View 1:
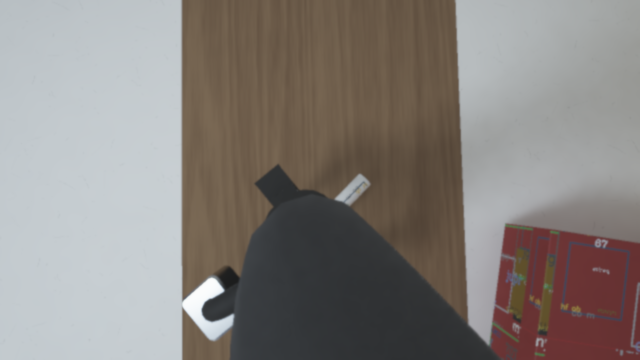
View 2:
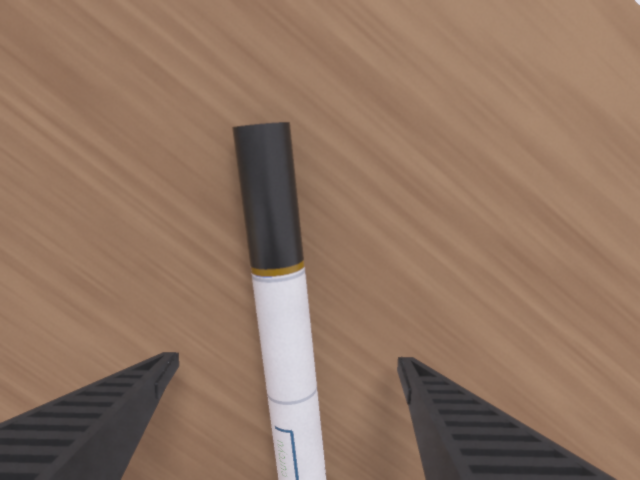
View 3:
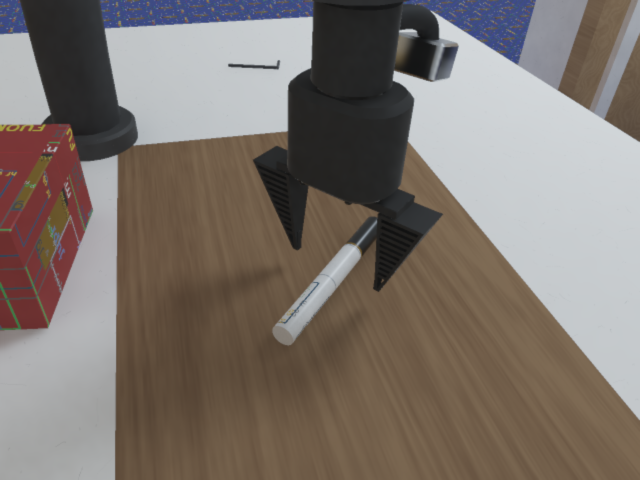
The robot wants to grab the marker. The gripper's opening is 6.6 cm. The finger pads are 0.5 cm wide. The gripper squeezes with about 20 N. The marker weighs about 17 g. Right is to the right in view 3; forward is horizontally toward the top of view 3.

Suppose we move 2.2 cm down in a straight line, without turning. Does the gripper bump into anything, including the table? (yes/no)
yes
